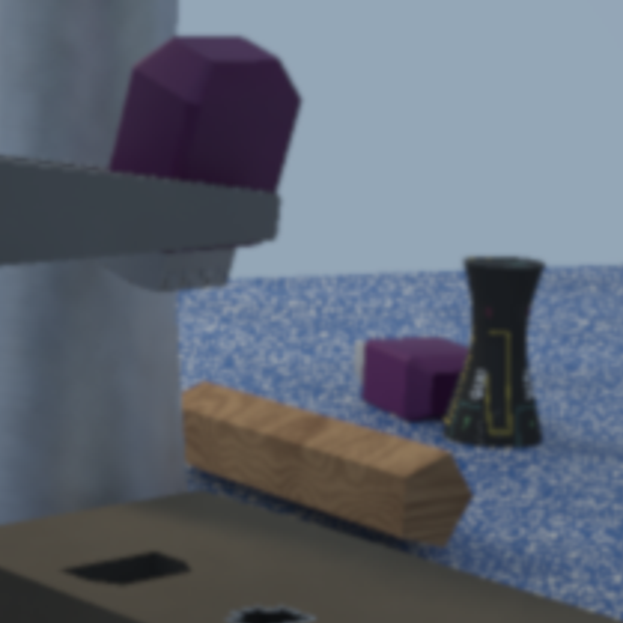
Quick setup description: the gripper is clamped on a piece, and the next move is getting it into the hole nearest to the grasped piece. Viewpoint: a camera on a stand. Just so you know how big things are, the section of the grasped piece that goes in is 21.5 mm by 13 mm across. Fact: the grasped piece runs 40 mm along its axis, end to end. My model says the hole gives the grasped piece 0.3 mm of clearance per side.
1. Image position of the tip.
(169, 273)
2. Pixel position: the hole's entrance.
(132, 569)
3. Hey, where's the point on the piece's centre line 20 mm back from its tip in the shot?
(197, 164)
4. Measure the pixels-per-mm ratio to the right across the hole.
5.8
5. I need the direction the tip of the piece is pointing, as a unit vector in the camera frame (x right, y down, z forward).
[-0.20, 0.88, 0.44]
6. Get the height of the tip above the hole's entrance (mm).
51 mm
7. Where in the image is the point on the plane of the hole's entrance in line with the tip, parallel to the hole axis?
(159, 564)
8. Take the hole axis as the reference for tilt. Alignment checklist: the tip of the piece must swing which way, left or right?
right
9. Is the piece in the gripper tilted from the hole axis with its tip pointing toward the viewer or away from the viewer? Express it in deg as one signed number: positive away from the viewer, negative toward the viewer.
+13
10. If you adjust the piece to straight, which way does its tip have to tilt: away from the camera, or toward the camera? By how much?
Toward the camera, 13 degrees
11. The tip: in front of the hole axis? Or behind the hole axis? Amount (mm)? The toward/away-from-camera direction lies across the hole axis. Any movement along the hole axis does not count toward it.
behind, 4 mm
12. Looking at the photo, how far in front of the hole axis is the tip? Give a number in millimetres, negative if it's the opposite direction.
-4
